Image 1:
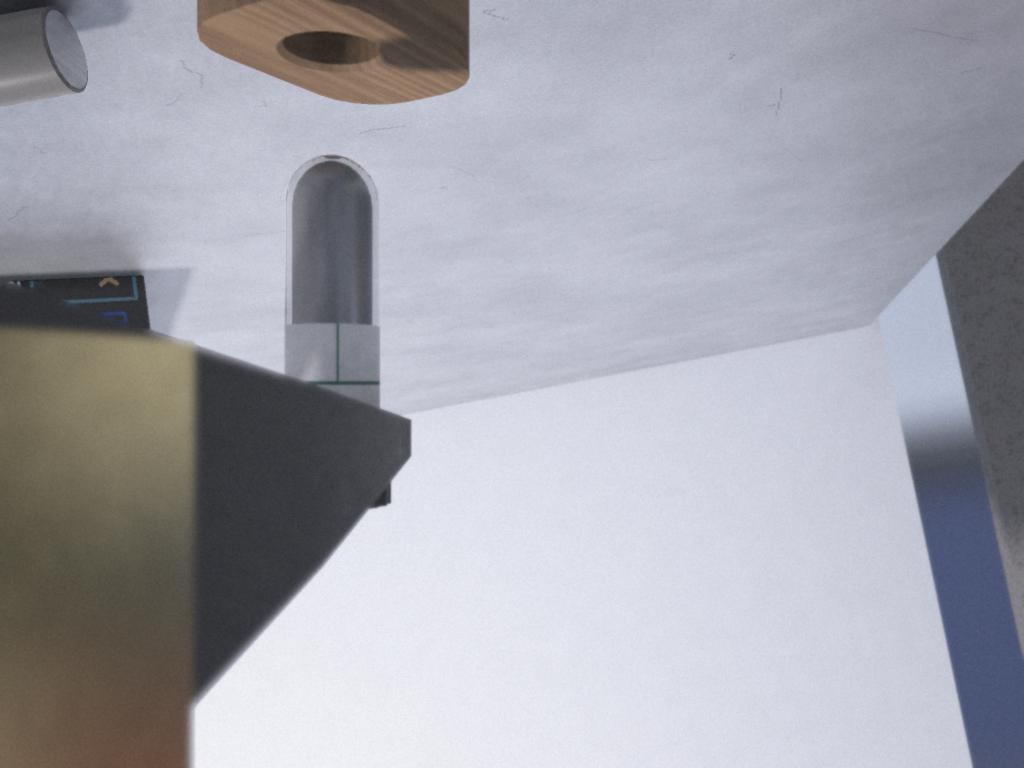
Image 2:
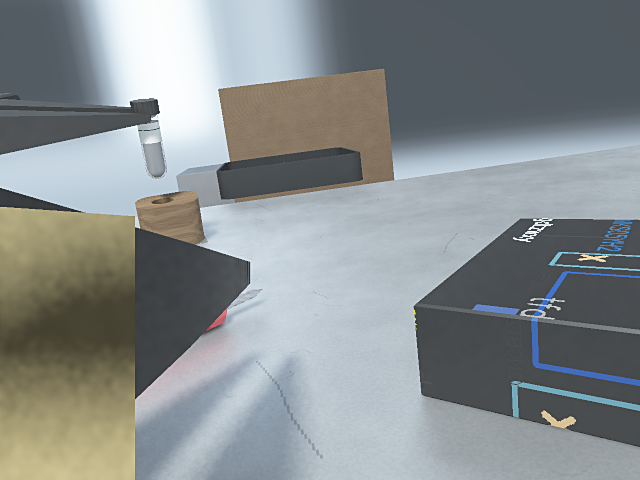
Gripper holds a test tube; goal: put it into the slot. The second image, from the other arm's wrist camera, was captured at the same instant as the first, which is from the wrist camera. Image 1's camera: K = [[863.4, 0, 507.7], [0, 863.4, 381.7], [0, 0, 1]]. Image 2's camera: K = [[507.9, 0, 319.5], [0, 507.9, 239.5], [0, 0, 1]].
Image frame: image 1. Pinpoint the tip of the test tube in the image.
(332, 156)
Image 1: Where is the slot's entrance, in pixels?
(332, 53)
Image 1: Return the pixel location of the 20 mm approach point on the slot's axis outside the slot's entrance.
(332, 198)
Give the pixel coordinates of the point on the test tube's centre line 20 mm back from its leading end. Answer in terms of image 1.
(332, 302)
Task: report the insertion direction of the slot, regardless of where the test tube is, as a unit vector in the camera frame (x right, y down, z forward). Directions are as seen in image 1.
[0.00, -1.00, 0.00]
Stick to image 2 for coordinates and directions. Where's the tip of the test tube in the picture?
(158, 178)
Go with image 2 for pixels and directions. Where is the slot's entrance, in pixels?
(162, 200)
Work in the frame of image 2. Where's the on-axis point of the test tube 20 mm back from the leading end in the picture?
(152, 146)
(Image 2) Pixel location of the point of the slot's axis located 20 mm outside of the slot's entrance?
(156, 169)
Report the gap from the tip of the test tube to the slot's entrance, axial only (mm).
14.3
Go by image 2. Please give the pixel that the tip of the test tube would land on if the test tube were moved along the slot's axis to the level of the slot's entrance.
(162, 200)
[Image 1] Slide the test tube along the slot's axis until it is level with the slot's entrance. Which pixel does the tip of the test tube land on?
(332, 52)
